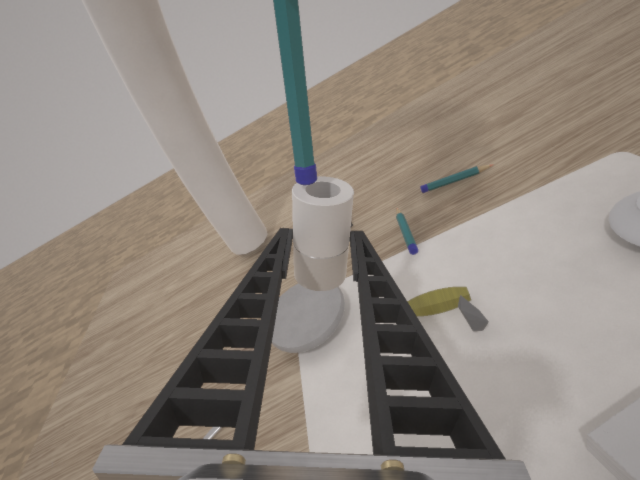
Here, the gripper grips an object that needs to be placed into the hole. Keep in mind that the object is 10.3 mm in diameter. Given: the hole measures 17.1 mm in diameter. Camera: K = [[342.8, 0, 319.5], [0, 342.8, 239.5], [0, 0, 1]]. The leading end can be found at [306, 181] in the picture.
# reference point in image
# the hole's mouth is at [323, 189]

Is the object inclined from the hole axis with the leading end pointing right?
Yes
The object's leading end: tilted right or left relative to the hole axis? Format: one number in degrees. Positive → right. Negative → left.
+6.5
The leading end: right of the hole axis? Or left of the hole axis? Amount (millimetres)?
Left, 8 mm
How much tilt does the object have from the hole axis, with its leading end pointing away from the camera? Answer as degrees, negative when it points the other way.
-3.2
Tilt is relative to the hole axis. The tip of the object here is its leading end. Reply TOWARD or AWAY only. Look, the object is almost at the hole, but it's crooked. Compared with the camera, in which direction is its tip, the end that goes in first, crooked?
TOWARD
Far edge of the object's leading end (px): [307, 178]
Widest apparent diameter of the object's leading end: 17 px
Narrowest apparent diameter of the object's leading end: 7 px
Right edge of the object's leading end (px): [315, 181]
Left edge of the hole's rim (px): [305, 189]
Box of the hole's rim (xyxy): [305, 181, 340, 198]
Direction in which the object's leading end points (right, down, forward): [0.09, 0.84, 0.54]
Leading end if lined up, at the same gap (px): [323, 181]
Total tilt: 7.3°
